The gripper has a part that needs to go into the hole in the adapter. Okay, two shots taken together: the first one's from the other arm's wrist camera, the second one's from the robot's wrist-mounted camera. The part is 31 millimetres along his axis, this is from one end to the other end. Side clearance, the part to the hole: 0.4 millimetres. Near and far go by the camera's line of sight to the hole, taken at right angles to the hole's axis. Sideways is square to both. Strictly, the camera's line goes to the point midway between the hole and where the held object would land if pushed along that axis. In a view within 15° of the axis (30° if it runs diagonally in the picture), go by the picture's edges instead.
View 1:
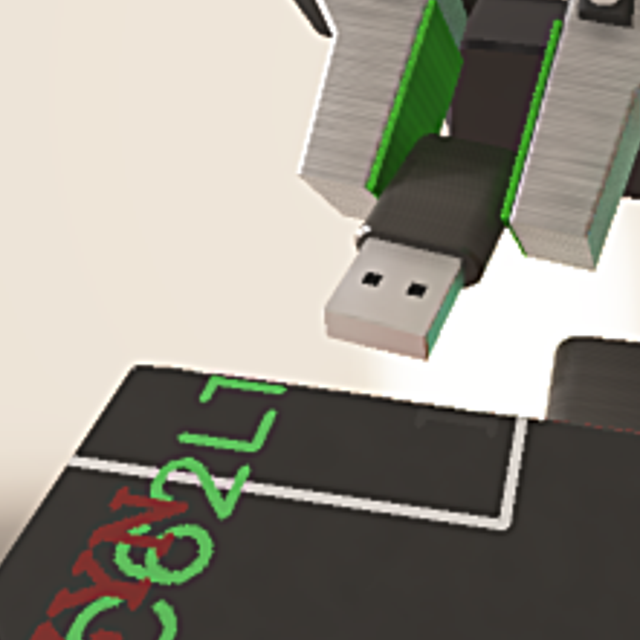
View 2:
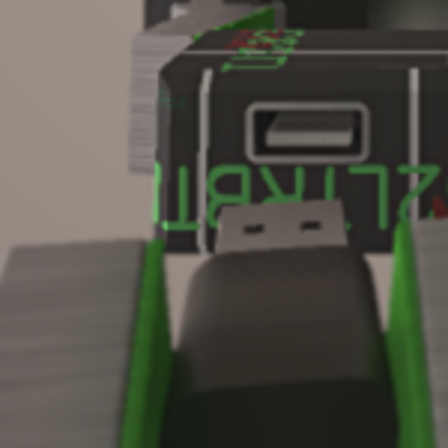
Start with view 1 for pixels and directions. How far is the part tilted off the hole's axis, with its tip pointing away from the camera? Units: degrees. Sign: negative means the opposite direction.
6
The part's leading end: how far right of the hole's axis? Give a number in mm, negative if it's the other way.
-2
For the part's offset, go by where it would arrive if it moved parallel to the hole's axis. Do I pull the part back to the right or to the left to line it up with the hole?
right
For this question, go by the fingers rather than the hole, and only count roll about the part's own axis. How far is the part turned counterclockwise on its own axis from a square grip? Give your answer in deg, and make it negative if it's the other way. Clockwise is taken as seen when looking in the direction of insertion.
0
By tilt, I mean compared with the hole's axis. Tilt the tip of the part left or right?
Right
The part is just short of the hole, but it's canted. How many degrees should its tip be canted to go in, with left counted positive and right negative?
-7°
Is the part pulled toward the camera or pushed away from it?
pulled
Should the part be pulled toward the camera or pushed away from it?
pushed
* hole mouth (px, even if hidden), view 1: [345, 477]
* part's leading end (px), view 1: [374, 336]
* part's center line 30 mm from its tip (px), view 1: [467, 168]
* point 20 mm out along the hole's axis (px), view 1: [397, 330]
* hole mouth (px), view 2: [307, 132]
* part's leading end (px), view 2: [282, 224]
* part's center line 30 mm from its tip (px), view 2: [280, 423]
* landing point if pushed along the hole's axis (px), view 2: [300, 178]
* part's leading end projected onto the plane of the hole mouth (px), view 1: [334, 442]
